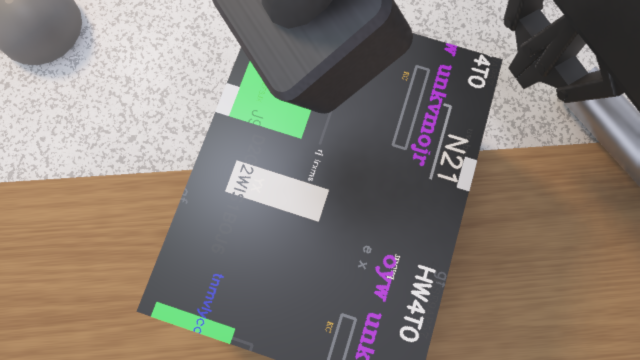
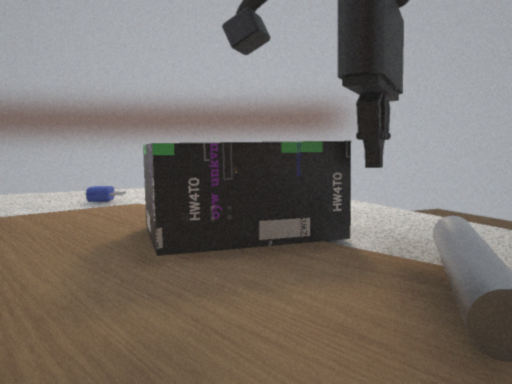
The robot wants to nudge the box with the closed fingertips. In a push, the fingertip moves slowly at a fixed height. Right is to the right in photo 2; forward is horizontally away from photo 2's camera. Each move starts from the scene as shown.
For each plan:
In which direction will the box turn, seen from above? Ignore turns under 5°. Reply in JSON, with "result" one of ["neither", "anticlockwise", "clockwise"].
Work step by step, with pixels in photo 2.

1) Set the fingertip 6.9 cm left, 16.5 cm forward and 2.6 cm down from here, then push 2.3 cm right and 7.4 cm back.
Center of mass: [239, 188]
Path: [273, 185] to [300, 191]
Looking along the push, its line passes 6.9 cm left of the center of mass.
Pushing on the left turns it clockwise.
Answer: {"result": "clockwise"}

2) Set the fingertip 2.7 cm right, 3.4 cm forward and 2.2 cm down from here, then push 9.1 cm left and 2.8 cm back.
Center of mass: [239, 188]
Path: [394, 191] to [288, 196]
Looking along the push, its line passes 4.9 cm left of the center of mass.
Pushing on the left turns it clockwise.
Answer: {"result": "clockwise"}
